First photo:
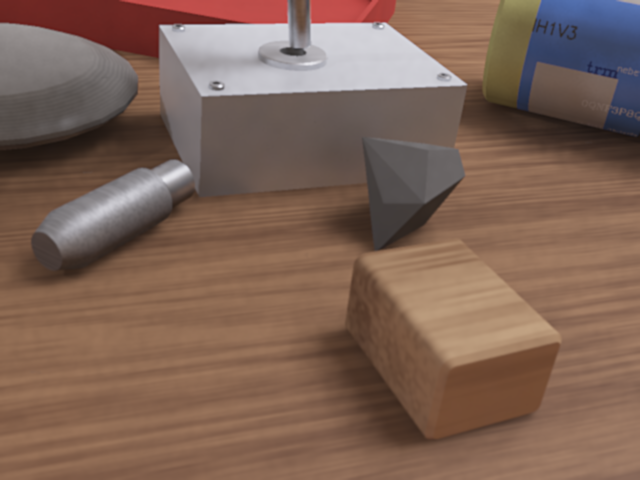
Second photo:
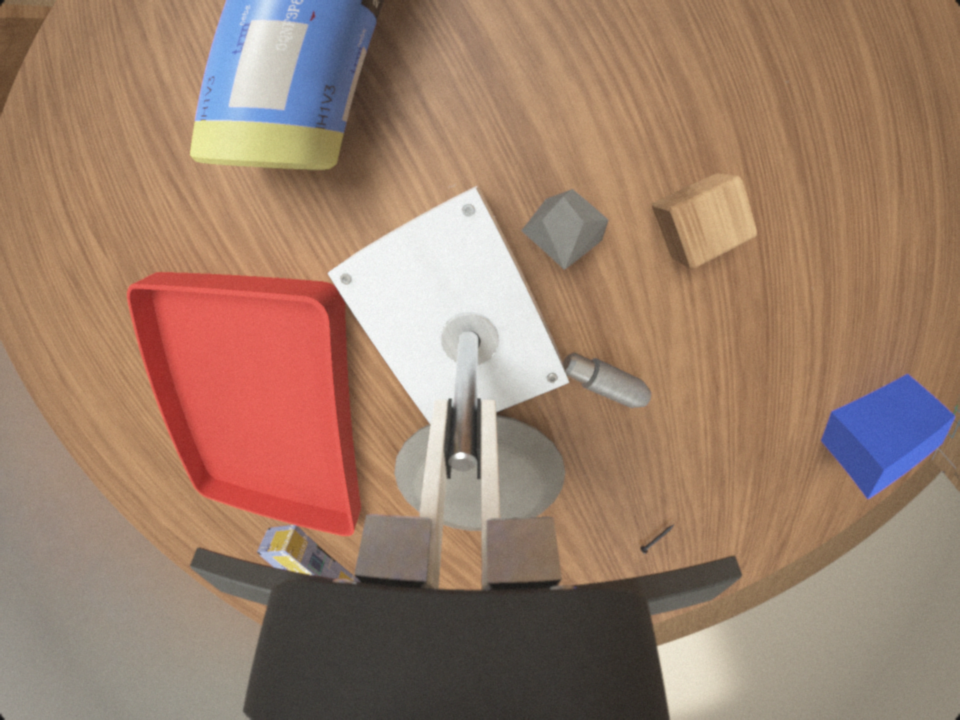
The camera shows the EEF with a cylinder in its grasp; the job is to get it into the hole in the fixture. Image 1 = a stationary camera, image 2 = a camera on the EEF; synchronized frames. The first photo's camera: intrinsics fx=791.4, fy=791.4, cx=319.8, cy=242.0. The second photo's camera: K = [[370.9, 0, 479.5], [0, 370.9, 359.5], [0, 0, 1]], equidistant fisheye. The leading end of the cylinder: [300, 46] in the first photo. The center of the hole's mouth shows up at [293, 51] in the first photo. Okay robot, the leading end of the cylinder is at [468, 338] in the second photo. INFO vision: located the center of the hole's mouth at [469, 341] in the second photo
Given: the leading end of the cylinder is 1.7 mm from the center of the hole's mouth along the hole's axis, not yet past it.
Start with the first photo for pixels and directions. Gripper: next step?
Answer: Tilt the cylinder's rear end 7 degrees to the right, pivoting on its tip. Shift the cylinder 2.1 mm to the left. Then guide it straight in.
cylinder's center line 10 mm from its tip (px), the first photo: [299, 15]
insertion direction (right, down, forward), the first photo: [-0.10, 0.84, 0.53]
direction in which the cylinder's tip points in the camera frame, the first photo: [0.02, 0.85, 0.53]
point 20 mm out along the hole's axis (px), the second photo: [466, 367]
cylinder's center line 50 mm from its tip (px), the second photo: [463, 439]
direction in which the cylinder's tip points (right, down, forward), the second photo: [0.00, -0.58, 0.81]
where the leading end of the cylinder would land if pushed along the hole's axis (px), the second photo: [468, 336]
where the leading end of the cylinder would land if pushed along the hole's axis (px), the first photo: [299, 52]
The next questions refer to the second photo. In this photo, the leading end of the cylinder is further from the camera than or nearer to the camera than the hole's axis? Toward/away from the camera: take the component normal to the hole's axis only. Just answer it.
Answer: nearer
